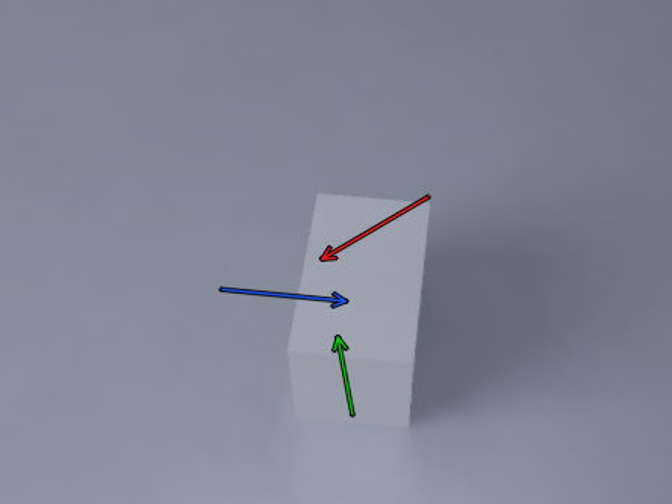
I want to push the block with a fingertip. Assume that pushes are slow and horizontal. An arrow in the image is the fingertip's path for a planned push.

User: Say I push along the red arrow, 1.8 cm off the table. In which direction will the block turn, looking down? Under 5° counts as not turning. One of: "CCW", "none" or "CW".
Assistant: CCW

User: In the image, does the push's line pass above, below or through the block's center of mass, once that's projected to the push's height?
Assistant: Above it

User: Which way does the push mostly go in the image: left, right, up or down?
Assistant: left

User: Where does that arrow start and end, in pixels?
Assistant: From [428, 196] to [322, 258]
